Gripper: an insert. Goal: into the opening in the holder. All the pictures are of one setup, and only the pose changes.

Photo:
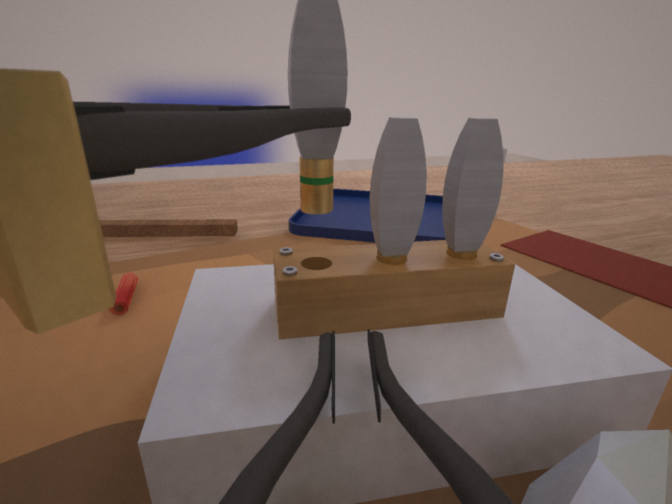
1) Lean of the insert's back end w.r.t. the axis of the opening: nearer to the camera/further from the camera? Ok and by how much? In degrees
0°
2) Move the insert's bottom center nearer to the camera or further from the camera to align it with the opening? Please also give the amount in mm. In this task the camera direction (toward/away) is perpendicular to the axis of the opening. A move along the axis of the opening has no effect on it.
0.0 mm

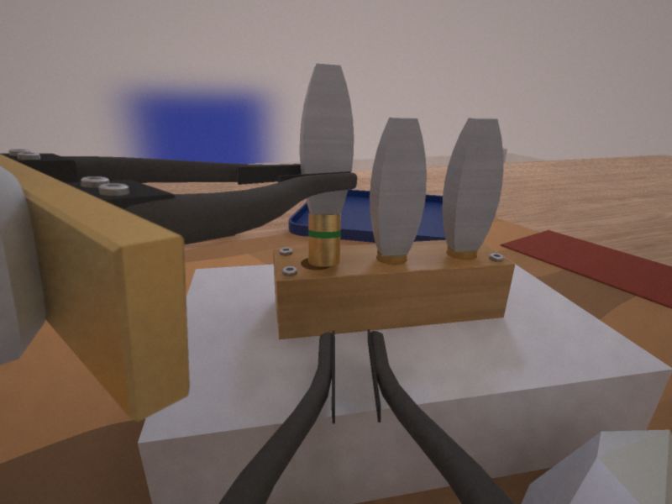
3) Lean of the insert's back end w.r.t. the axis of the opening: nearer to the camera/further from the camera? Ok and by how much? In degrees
further, 11°
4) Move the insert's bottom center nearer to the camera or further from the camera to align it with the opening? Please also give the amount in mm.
further, 2.8 mm

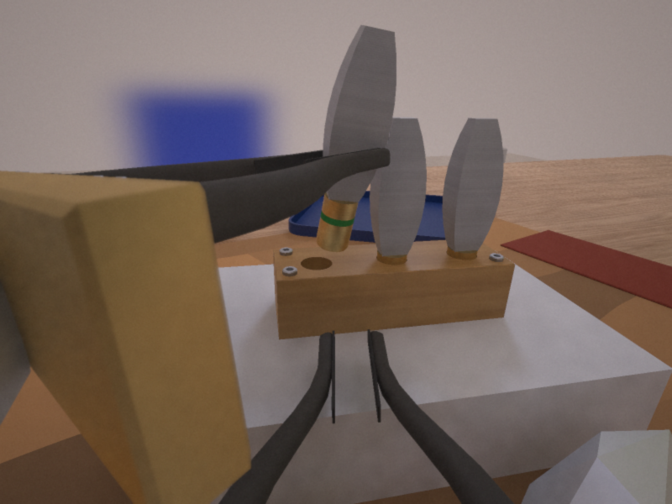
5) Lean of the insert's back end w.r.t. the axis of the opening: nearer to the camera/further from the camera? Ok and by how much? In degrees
nearer, 8°
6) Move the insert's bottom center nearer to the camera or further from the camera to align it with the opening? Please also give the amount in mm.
further, 4.7 mm

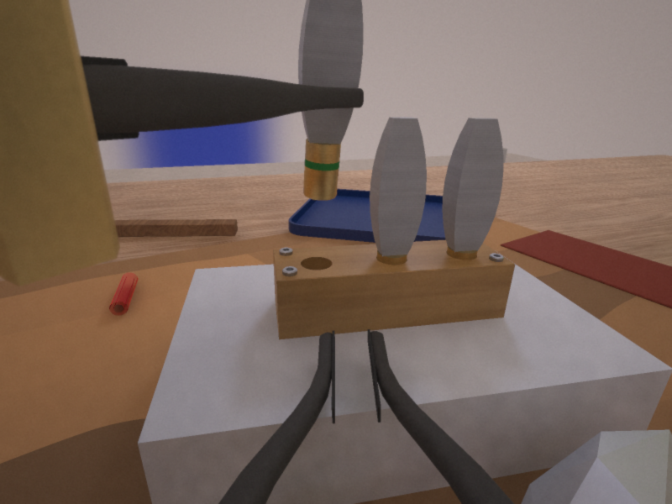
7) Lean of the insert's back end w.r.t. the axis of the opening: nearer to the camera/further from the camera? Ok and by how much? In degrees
nearer, 5°
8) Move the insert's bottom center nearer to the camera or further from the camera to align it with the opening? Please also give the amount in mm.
further, 1.3 mm

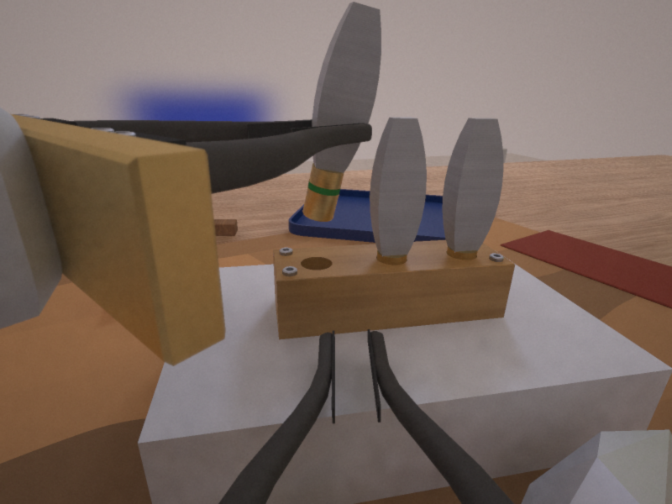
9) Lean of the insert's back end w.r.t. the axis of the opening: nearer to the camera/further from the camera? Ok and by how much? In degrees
nearer, 5°
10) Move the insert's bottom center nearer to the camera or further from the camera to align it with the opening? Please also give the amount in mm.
nearer, 5.7 mm

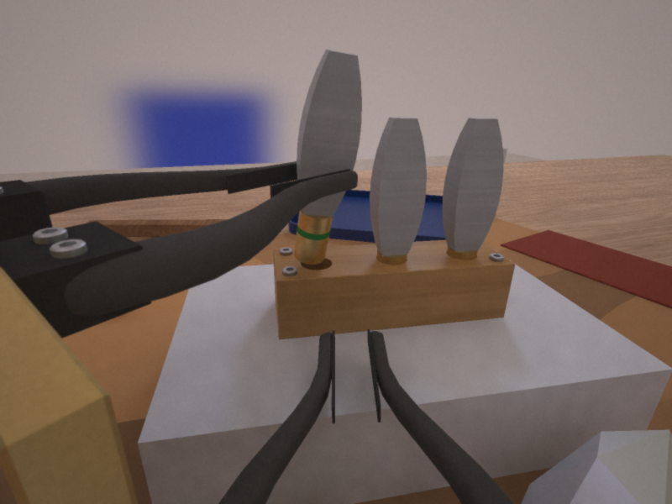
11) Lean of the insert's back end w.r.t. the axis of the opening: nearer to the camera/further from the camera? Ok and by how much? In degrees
nearer, 8°
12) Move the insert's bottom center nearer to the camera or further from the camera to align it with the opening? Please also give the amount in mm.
further, 2.0 mm

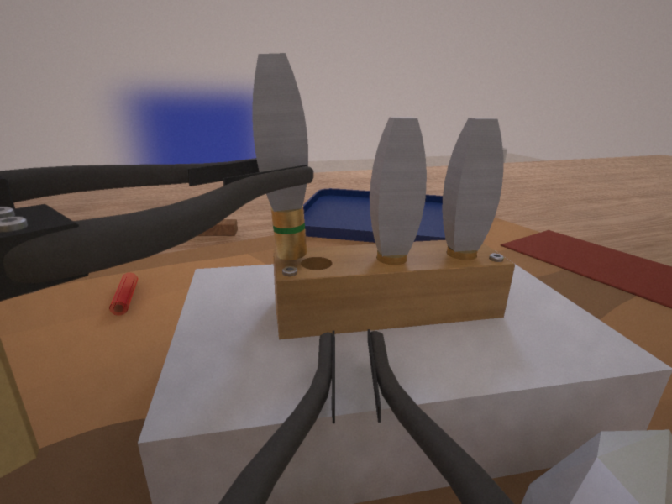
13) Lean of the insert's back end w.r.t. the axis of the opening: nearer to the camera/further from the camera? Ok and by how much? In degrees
0°
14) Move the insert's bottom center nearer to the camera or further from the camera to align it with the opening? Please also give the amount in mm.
nearer, 3.2 mm

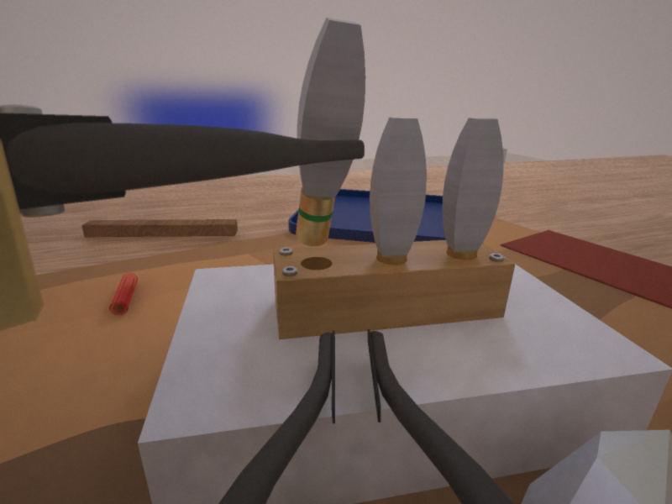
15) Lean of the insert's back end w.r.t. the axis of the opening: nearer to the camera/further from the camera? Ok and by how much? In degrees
nearer, 14°
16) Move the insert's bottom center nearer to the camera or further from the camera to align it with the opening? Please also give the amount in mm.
further, 2.4 mm
